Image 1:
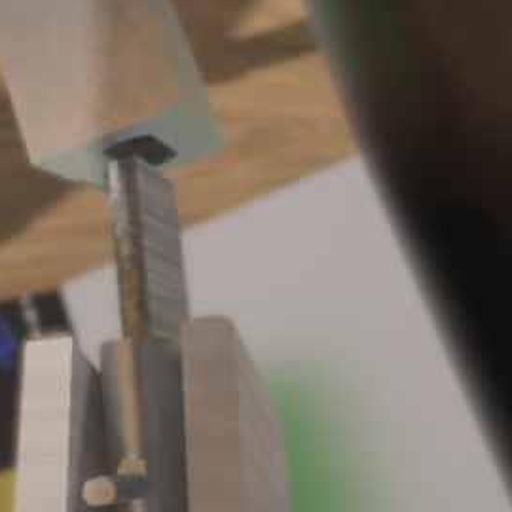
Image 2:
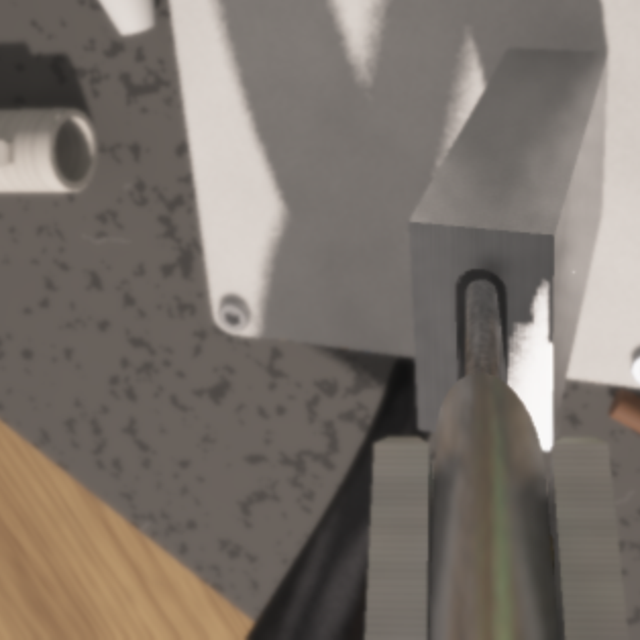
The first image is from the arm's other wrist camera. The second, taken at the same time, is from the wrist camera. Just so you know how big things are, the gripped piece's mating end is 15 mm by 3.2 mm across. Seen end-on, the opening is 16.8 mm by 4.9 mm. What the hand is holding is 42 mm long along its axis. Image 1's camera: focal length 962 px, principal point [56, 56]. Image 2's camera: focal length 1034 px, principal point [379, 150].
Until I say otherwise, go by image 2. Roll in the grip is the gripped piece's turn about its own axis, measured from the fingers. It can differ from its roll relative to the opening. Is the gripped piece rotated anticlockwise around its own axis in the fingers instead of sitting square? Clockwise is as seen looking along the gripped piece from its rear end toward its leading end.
yes

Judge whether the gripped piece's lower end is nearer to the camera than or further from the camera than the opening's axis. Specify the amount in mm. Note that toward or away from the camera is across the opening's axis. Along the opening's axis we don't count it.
2 mm nearer

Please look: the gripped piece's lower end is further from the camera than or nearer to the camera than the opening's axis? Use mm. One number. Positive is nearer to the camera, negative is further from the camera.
2

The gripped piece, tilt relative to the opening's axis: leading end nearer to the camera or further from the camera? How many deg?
3° nearer

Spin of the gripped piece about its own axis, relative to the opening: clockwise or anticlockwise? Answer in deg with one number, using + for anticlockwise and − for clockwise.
5

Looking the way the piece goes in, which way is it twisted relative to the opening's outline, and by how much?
Counterclockwise, 5°

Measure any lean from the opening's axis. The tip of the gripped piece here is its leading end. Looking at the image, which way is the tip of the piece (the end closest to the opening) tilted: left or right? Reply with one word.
left

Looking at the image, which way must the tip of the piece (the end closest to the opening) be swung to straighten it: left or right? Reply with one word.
right
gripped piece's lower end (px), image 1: [141, 171]
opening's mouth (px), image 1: [141, 154]
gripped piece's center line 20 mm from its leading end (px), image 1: [163, 373]
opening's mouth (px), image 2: [481, 339]
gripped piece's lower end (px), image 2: [486, 333]
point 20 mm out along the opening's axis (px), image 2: [436, 464]
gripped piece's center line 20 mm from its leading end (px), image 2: [491, 484]
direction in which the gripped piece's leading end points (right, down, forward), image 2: [0.07, -0.52, 0.85]
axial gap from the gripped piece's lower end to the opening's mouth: 1 mm
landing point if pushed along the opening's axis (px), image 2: [489, 326]
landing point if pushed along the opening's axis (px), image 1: [137, 159]
